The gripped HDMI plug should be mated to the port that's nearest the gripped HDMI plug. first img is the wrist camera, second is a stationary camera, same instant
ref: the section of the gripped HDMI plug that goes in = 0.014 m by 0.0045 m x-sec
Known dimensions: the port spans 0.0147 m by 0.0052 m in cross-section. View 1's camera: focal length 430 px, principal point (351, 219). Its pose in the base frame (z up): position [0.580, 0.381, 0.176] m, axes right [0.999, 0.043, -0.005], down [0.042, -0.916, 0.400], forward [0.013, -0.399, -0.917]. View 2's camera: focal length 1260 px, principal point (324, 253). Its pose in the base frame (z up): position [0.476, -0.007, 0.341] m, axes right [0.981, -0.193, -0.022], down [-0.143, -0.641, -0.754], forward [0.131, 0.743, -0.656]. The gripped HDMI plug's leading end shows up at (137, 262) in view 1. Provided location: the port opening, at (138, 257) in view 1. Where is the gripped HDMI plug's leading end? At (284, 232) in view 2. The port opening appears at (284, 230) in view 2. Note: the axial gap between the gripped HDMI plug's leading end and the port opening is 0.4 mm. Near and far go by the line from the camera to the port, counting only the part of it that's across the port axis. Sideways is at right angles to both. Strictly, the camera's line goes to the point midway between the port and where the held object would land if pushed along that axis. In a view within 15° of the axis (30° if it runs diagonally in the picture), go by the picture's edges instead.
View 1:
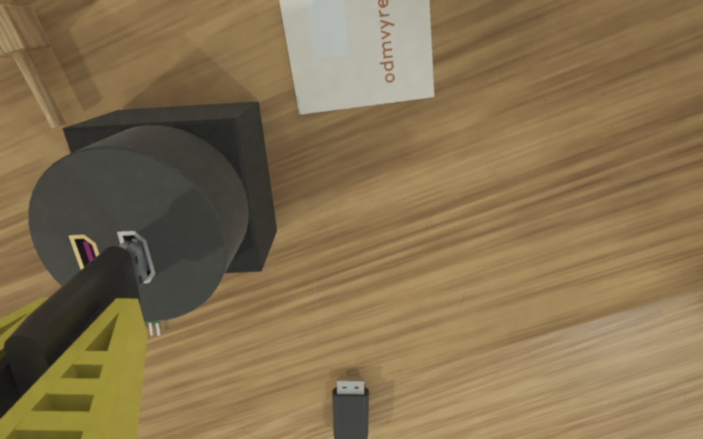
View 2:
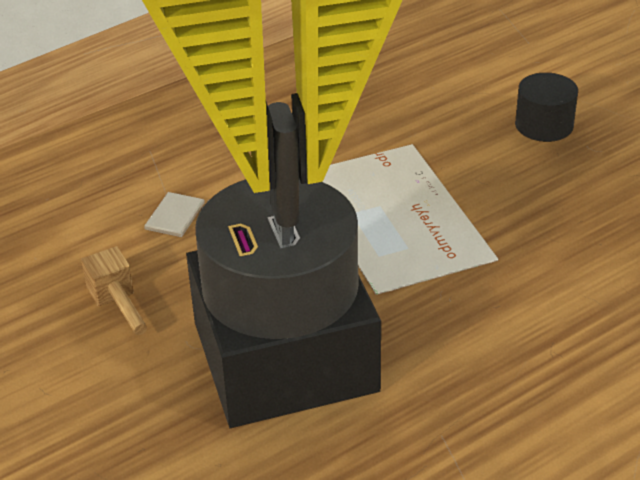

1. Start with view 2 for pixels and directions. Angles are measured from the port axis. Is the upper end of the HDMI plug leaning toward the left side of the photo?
No
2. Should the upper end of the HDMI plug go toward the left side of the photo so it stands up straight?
Yes
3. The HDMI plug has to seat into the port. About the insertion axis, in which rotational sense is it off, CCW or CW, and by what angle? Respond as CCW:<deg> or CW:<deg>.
CW:4
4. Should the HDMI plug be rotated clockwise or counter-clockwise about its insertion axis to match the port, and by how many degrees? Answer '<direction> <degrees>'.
counter-clockwise 4
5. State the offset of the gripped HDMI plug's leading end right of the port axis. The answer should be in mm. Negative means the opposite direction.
-0.1
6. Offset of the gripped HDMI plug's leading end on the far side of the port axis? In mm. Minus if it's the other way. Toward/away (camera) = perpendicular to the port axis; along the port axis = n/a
-1.4
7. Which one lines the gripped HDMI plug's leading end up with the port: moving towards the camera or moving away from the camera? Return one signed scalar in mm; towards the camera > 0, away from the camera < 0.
-1.4
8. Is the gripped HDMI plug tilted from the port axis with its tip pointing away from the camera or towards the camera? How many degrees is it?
2° towards
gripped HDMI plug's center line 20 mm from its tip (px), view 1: (101, 300)
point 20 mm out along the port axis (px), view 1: (100, 296)
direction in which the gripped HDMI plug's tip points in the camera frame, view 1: [-0.03, -0.37, 0.93]
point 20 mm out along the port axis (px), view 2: (282, 183)
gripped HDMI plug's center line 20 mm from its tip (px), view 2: (283, 184)
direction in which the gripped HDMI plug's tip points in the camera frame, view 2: [0.00, 0.78, 0.63]
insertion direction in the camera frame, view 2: [0.02, 0.75, 0.66]
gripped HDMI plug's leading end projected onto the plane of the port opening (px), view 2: (284, 233)
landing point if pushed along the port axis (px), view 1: (137, 261)
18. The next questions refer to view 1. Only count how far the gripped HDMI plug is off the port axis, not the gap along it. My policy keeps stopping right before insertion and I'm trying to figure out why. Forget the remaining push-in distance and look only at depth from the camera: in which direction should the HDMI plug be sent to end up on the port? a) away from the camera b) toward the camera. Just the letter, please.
b
